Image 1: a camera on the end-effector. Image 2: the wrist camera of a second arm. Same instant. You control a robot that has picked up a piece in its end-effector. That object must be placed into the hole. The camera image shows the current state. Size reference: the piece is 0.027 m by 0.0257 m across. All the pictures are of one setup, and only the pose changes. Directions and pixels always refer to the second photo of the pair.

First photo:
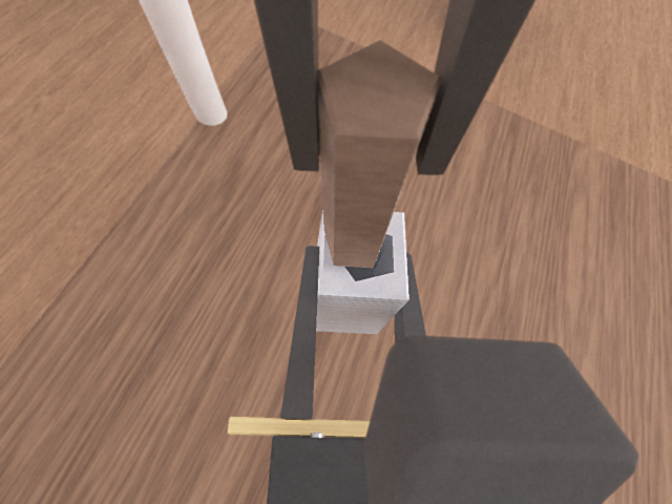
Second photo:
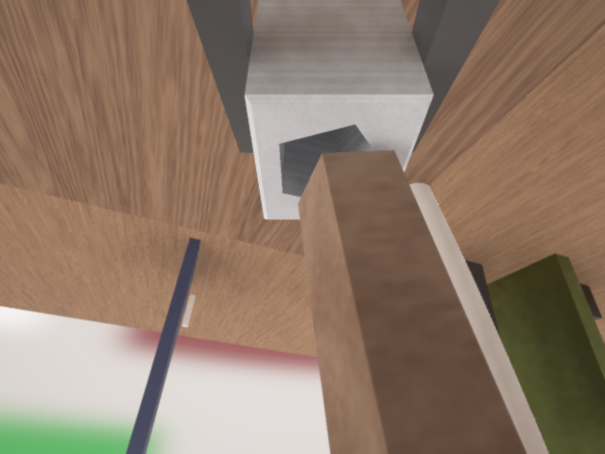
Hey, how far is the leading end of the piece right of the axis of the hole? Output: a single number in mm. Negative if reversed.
5.0

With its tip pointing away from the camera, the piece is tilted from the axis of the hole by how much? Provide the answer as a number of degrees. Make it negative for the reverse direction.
5

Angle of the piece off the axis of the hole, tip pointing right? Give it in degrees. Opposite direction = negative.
-6

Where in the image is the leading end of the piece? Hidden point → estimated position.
(350, 186)

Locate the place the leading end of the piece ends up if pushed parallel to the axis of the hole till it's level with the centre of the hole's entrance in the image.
(349, 178)

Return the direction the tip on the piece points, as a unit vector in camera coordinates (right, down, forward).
[-0.10, -0.78, 0.62]

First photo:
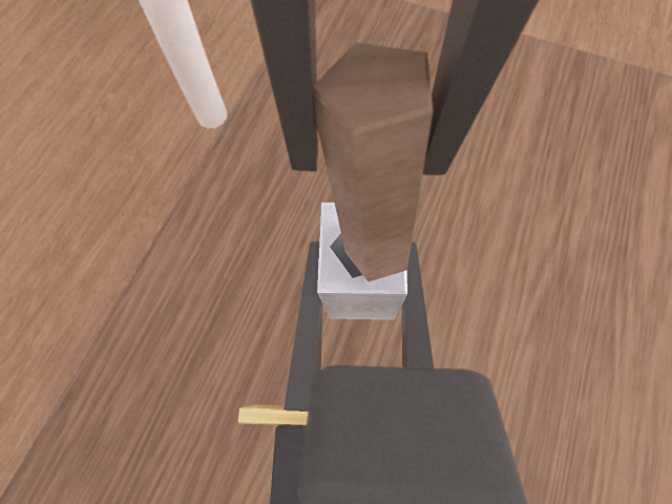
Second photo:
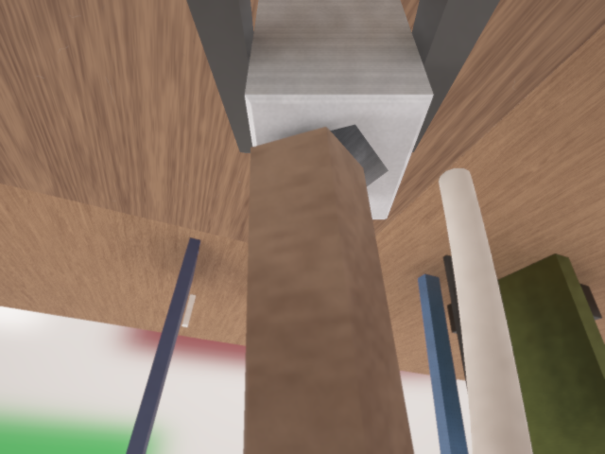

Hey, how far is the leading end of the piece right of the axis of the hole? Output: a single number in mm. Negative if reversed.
-6.2

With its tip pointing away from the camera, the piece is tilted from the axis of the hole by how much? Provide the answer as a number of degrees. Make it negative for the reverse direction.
-5

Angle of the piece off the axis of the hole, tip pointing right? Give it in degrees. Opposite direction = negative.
-3

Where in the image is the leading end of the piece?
(303, 167)

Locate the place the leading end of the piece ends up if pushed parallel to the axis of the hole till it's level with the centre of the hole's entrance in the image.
(303, 160)

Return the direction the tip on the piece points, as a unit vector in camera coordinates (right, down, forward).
[-0.05, -0.88, 0.47]
